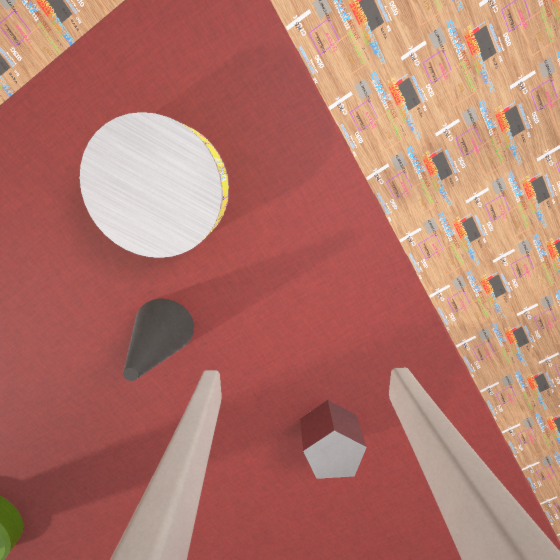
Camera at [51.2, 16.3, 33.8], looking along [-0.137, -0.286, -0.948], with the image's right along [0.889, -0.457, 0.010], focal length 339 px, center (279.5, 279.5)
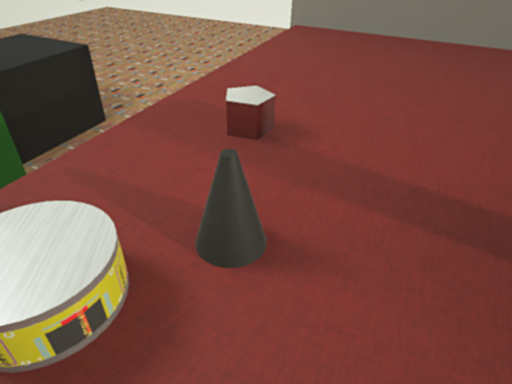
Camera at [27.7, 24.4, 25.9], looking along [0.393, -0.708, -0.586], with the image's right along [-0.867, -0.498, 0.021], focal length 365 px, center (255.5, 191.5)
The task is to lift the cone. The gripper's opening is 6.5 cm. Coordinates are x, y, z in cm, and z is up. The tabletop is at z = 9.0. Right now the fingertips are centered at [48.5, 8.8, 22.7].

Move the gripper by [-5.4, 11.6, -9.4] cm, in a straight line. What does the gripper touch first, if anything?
Nothing
